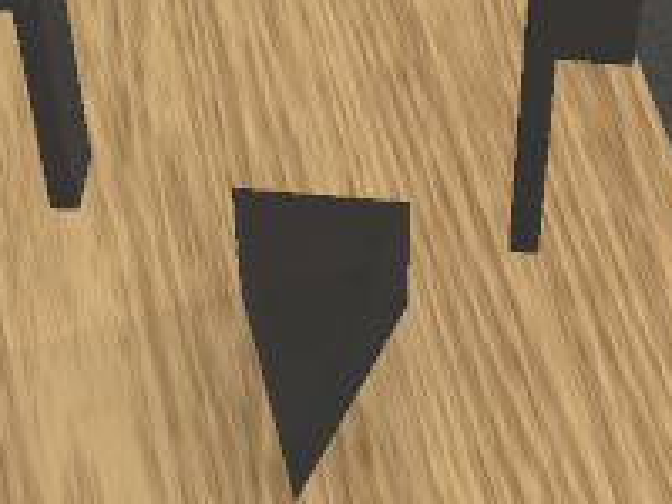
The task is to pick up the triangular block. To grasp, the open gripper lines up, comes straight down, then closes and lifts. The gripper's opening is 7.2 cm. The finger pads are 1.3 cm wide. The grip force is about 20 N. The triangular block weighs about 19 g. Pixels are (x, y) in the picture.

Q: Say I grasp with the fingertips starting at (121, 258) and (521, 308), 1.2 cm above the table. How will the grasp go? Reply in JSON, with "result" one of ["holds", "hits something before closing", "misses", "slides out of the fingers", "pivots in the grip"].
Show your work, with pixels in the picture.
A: Way in: clear.
The fingers overlap it by 1.9 cm from their tips.
Width at the pads: 3.0 cm
Once gripped, the pads press on it about 10° from head-on.
Weight: about 19 g
Center of mass: (312, 314), 1.1 cm horizontally from the middle of where it's gripped
The pads can hold that.
Answer: {"result": "holds"}
